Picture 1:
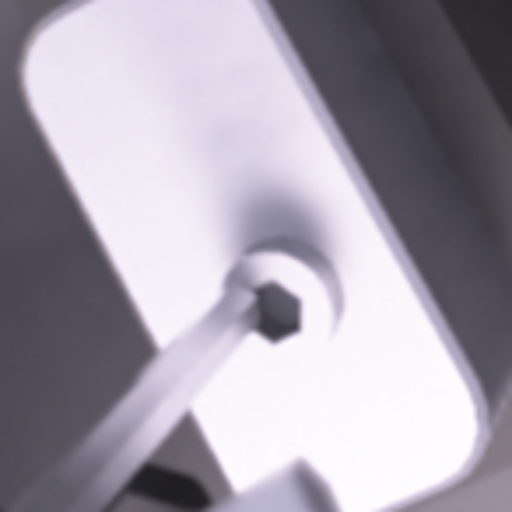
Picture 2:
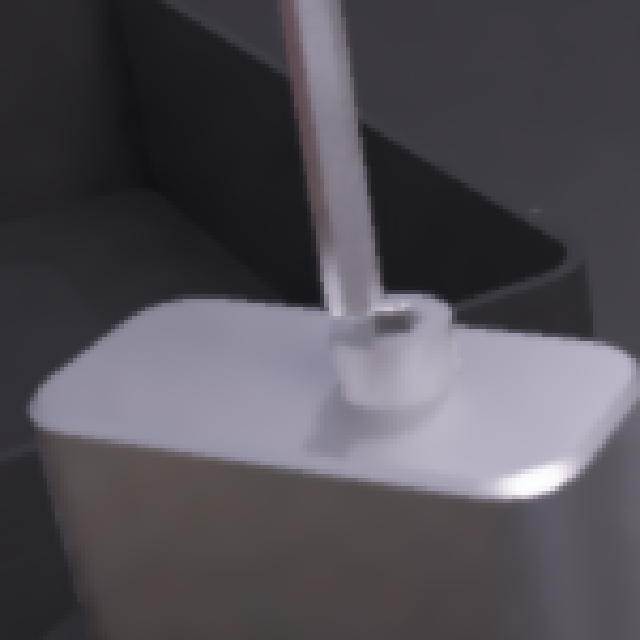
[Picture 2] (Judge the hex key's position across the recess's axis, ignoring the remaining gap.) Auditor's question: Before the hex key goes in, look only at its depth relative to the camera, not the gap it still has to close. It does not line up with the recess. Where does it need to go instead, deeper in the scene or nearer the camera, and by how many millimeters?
Deeper in the scene, 0.6 mm
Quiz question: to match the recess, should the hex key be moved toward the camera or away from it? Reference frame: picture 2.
Away from it
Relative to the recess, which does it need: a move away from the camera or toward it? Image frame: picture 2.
away
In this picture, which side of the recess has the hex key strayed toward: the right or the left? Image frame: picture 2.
It has strayed toward the left.
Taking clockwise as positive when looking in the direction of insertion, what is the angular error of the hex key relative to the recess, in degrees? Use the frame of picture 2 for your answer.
-6°
